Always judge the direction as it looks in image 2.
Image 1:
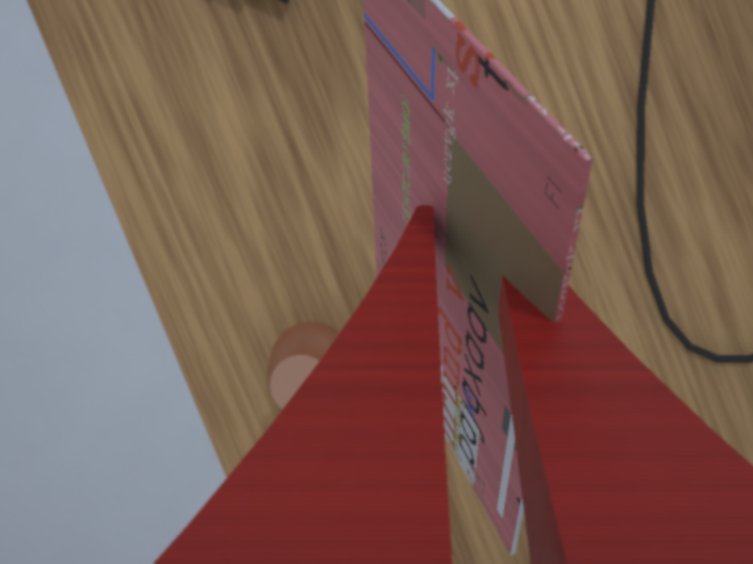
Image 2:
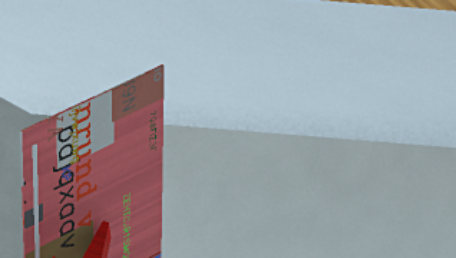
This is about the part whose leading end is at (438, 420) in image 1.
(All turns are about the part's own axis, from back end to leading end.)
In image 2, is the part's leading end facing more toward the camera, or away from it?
Toward
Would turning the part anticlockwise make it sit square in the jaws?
Yes
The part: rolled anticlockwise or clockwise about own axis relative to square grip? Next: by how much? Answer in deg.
25° clockwise
